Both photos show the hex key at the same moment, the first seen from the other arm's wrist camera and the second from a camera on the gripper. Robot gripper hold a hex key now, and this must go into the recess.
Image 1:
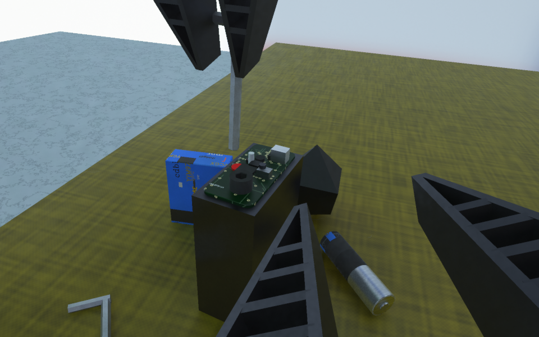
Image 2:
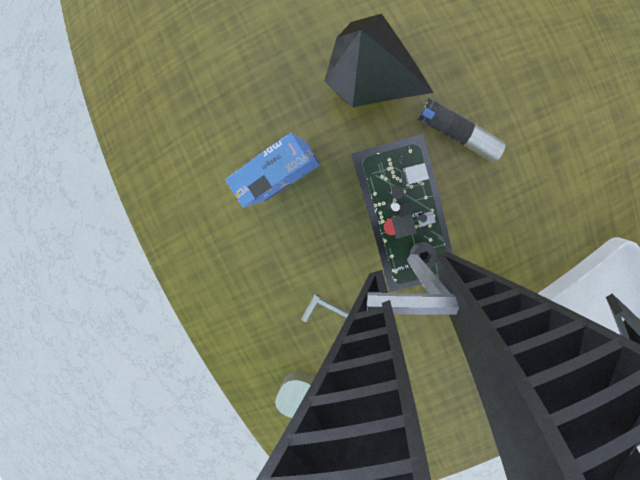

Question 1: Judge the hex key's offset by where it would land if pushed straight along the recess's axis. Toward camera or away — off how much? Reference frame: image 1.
6.8 mm away from the camera.
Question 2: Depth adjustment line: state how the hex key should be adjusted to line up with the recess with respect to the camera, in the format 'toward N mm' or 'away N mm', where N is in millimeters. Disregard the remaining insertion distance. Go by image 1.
toward 6.8 mm
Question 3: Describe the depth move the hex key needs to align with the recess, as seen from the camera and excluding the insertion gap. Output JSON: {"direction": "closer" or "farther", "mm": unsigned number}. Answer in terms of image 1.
{"direction": "closer", "mm": 6.8}
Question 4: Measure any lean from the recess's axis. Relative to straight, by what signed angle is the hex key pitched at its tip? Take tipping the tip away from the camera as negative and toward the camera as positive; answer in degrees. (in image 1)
+2°
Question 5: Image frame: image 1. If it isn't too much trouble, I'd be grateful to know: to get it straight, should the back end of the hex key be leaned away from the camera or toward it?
Toward
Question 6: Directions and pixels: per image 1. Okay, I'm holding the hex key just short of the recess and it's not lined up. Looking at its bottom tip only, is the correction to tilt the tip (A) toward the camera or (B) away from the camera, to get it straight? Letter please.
B
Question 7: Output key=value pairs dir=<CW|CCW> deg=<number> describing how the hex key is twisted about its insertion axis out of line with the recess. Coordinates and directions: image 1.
dir=CW deg=17
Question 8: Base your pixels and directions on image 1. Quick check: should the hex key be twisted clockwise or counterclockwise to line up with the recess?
counterclockwise
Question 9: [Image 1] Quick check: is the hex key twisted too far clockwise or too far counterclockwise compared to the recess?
clockwise
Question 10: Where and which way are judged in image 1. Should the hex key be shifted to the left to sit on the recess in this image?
No
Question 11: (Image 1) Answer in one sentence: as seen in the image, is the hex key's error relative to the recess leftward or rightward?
Its error is leftward.
